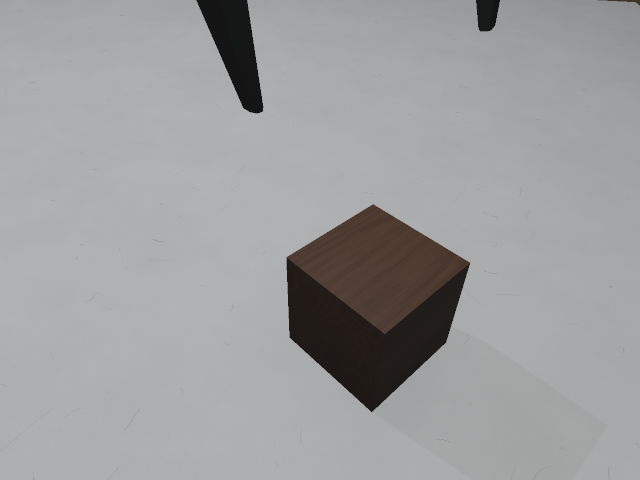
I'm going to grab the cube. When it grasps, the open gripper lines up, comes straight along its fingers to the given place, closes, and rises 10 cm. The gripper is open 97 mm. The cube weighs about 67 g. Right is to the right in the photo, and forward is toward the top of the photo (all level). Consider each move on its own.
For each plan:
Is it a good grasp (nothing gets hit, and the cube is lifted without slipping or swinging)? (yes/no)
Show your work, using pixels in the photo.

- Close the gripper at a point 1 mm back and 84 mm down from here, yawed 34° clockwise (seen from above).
Open fingertips: [250, 272] and [479, 257]
Their height above the table: 30 mm
Way in: clear.
The fingers overlap it by 19 mm from their tips.
They meet a corner or a slope.
That's too steep for friction to hold.
Answer: no

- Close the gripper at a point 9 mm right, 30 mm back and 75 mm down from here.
Open fingertips: [295, 376] and [481, 244]
Their height above the table: 40 mm
Way in: clear.
The fingers overlap it by 9 mm from their tips.
Width at the pads: 47 mm
Once gripped, the pads press on it head-on.
Weight: about 67 g
Center of mass: [372, 303]
The pads can hold that.
Answer: yes

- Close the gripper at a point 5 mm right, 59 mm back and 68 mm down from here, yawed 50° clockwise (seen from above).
Open fingertips: [250, 335] and [566, 381]
Their height above the table: 46 mm
Way in: clear.
Between the pads: nothing. They close 4 mm to the side of it.
Answer: no

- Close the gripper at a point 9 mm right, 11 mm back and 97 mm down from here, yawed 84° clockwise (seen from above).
Open fingertips: [306, 248] and [492, 371]
Their height above the table: 17 mm
Way in: clear.
The fingers overlap it by 32 mm from their tips.
Width at the pads: 48 mm
Once gripped, the pads press on it head-on.
Weight: about 67 g
Center of mass: [372, 303]
The pads can hold that.
Answer: yes

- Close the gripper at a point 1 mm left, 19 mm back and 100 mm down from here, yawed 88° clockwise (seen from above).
Open fingertips: [290, 259] and [463, 400]
Their height above the table: 15 mm
Way in: clear.
The fingers overlap it by 35 mm from their tips.
Width at the pads: 47 mm
Once gripped, the pads press on it head-on.
Weight: about 67 g
Center of mass: [372, 303]
The pads can hold that.
Answer: yes

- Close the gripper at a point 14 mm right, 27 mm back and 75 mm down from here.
Open fingertips: [311, 367] and [491, 239]
Their height above the table: 40 mm
Way in: clear.
The fingers overlap it by 9 mm from their tips.
Width at the pads: 48 mm
Once gripped, the pads press on it head-on.
Weight: about 67 g
Center of mass: [372, 303]
The pads can hold that.
Answer: yes
